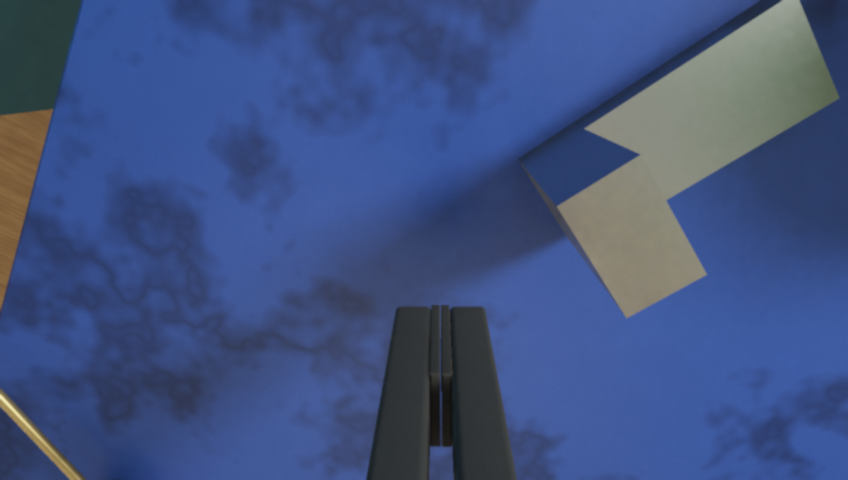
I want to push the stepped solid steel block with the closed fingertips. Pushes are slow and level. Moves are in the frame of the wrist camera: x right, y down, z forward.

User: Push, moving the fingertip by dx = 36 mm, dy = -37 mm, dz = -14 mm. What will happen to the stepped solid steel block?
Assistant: It slides, and turns clockwise by about 15° (seen from above).

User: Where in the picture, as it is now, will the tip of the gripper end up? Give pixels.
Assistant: (585, 199)

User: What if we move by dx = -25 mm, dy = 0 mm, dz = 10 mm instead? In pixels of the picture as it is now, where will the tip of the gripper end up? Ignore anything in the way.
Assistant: (356, 328)

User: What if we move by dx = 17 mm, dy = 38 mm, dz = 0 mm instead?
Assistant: (500, 468)

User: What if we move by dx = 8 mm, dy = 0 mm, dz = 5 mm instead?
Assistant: (466, 332)

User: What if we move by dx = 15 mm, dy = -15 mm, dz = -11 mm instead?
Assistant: (499, 284)
